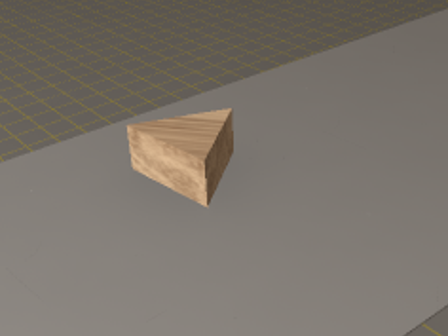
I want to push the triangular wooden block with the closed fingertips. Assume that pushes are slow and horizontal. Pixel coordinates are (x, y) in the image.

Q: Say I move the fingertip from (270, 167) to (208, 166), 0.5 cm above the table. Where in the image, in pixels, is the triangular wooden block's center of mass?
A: (189, 152)

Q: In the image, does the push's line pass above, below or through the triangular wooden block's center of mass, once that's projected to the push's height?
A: Through it

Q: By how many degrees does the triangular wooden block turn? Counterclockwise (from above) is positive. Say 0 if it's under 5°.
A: 0
